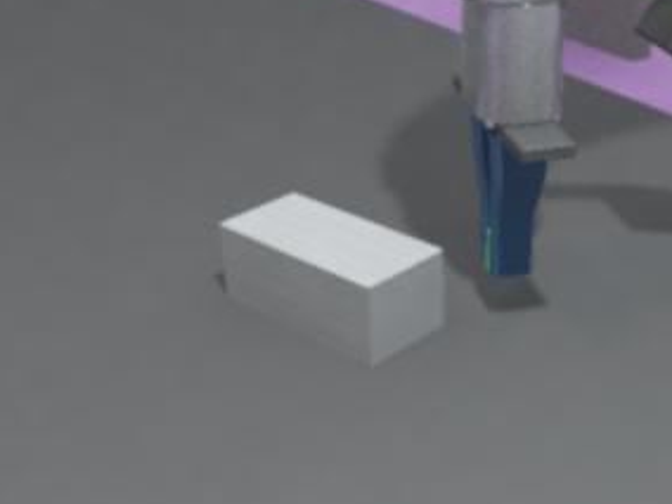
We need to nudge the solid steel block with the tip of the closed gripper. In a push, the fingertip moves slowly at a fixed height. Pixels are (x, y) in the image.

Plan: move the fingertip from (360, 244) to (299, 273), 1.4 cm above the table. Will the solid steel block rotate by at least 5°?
Yes
